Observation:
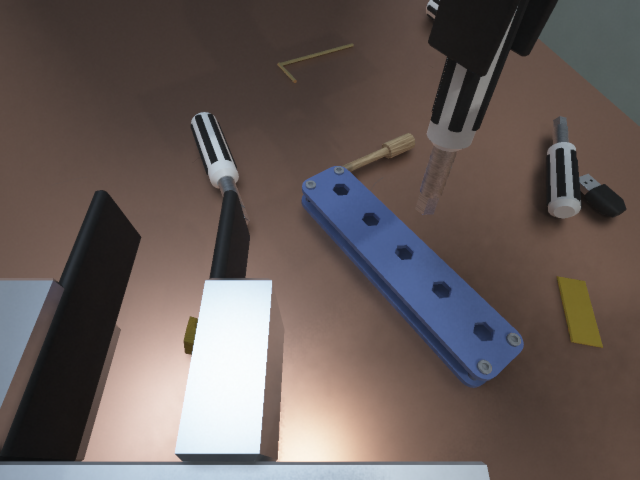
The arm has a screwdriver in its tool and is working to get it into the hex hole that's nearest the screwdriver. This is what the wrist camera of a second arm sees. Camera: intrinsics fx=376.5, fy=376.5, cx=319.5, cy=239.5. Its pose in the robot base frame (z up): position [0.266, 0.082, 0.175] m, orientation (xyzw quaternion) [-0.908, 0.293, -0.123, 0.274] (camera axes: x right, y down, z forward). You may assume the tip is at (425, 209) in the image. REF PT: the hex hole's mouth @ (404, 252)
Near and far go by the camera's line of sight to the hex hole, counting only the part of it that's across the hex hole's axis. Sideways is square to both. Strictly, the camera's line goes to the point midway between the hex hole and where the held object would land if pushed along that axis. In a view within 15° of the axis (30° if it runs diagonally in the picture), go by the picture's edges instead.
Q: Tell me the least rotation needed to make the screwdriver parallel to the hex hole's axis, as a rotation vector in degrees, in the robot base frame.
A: [8, -6, 0]
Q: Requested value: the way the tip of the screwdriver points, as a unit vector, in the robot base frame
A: [-0.10, -0.14, -0.99]
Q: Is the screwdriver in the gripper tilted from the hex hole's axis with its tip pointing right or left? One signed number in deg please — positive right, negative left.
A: +5
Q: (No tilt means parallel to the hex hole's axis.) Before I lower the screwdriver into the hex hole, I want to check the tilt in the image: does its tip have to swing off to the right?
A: No
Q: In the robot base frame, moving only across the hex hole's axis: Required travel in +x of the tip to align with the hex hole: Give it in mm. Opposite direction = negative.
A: -0.8
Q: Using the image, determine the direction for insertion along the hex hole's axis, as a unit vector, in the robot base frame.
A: [0.00, 0.00, -1.00]
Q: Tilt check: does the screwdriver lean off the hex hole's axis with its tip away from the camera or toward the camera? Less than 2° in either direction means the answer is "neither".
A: toward
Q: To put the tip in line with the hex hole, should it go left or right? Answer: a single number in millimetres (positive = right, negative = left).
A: -0.5
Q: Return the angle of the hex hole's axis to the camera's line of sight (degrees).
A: 37°
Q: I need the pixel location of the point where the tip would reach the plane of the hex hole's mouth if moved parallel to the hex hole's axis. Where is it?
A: (405, 251)
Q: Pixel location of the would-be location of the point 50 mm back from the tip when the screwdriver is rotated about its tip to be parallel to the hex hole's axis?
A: (468, 114)
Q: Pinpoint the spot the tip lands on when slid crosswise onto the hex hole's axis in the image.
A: (423, 210)
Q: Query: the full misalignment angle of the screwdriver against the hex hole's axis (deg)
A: 10°
